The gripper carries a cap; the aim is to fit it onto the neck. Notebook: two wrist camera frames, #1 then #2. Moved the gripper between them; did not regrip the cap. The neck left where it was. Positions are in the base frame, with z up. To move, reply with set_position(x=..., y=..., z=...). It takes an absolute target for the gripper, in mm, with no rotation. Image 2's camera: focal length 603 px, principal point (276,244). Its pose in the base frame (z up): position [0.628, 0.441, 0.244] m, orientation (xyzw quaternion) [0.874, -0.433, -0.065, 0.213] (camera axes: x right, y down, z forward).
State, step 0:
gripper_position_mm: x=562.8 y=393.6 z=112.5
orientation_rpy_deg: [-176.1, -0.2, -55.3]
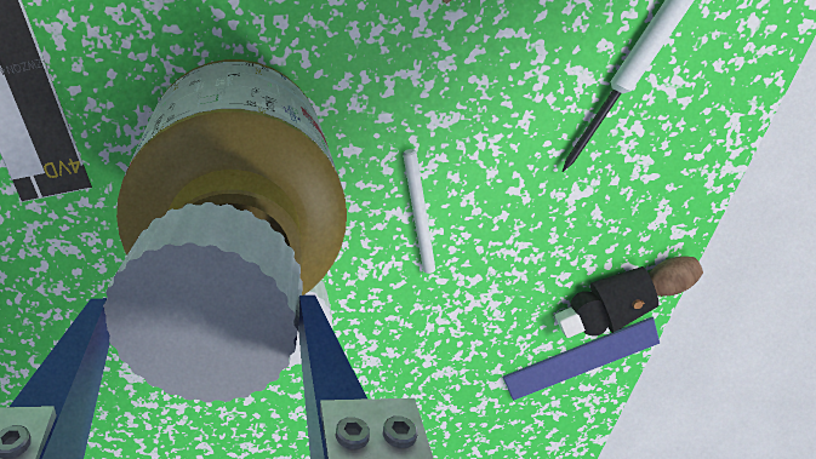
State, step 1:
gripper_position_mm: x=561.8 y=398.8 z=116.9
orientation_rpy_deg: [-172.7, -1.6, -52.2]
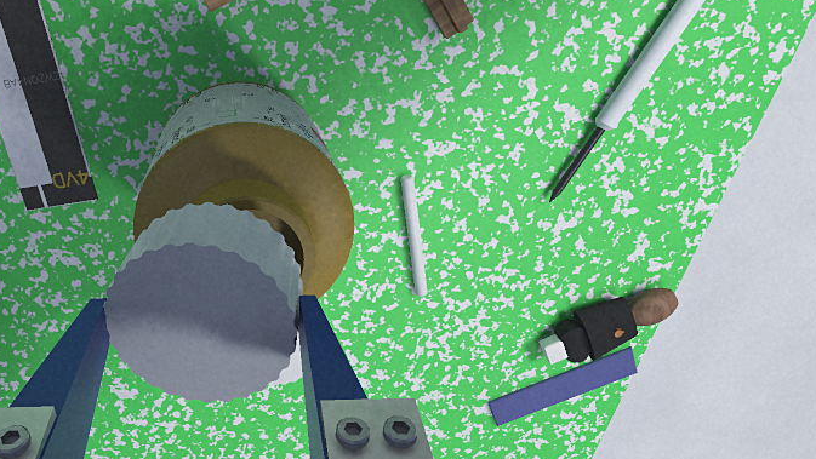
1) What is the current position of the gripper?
x=561.8 y=398.8 z=116.9
